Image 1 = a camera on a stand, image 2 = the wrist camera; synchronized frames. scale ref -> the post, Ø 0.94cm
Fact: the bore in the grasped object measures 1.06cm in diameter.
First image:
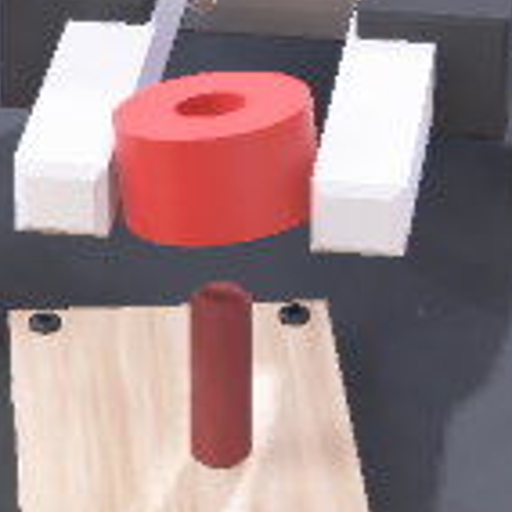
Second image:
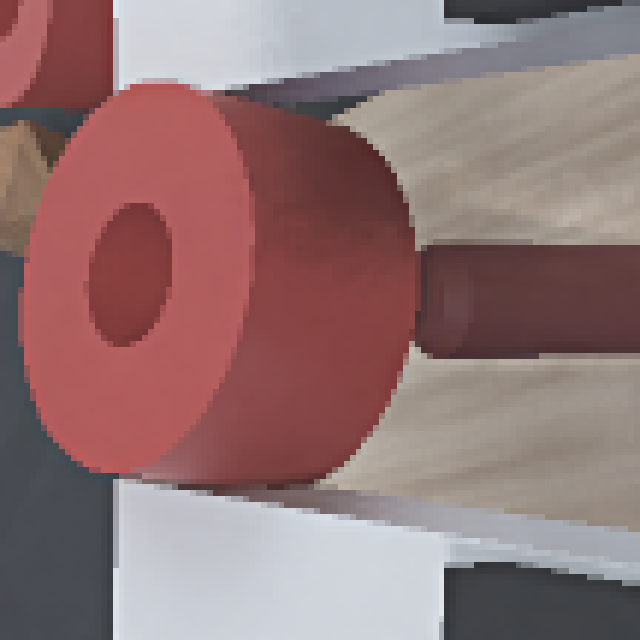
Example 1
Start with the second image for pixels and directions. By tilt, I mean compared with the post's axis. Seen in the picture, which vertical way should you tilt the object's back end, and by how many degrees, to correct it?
Down, 8°

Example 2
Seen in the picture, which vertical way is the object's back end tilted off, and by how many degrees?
Up, 8°

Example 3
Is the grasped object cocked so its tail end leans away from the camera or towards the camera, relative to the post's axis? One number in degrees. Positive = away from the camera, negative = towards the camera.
-6

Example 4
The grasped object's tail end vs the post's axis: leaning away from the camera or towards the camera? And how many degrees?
6° towards
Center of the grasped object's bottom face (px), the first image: (224, 210)
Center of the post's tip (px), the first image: (221, 291)
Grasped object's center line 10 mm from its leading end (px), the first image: (215, 145)
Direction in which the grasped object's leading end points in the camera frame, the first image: [0.11, 0.91, 0.39]
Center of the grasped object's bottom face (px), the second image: (293, 305)
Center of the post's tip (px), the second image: (422, 300)
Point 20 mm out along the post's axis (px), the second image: (216, 301)
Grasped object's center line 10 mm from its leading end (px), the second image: (193, 286)
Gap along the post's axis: 13.2 mm
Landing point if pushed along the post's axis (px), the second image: (425, 305)
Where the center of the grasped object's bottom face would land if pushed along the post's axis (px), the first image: (223, 290)

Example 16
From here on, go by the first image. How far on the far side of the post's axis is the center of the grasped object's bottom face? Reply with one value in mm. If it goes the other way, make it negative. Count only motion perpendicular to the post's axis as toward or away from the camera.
0.4

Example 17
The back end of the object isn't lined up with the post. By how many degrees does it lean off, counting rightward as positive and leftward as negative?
-7°

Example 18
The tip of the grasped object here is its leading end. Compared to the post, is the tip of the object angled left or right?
Right.
